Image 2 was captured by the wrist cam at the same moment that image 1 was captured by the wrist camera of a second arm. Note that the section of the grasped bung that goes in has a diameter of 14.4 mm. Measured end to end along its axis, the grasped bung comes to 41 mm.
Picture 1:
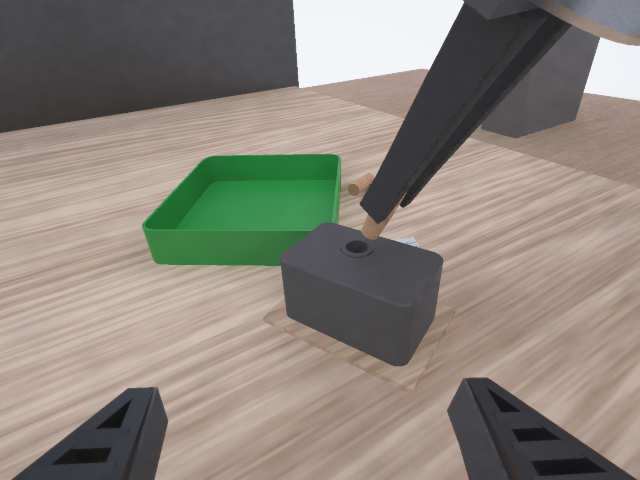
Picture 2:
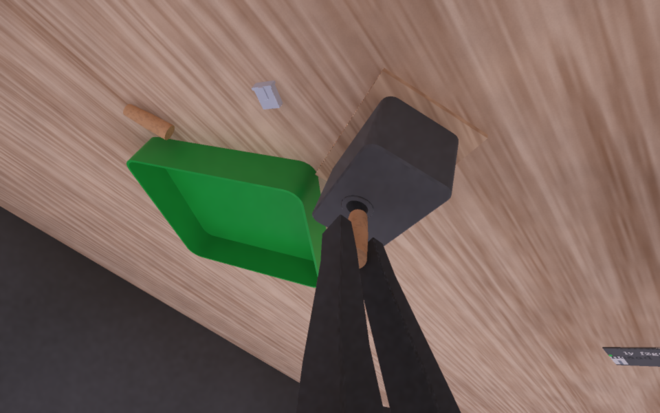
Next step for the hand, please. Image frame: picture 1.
Swing the grasped bung's tail end 20° left and 10° farther from the camera, pivoting on its tip. Move the grasped bung 8.1 mm left and 4.5 mm farther from the camera. Then slide it straight in.
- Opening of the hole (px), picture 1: [357, 246]
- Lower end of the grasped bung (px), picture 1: [369, 233]
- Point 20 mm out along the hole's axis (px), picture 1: [357, 220]
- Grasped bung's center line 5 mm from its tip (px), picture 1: [372, 227]
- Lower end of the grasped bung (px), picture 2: [358, 217]
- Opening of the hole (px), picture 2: [357, 208]
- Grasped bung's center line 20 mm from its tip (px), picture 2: [355, 235]
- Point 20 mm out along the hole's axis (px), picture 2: [348, 231]
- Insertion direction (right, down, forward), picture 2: [0.32, -0.74, 0.60]
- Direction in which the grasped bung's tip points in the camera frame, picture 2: [0.15, -0.49, 0.86]
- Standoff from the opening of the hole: 13.4 mm
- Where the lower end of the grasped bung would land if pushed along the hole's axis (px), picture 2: [363, 201]
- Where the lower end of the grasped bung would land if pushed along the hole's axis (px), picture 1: [369, 250]
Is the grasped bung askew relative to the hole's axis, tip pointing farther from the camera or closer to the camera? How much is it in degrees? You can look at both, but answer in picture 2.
Farther, 22°
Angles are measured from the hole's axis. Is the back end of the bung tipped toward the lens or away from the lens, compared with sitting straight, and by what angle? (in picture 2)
Toward the lens, 22°
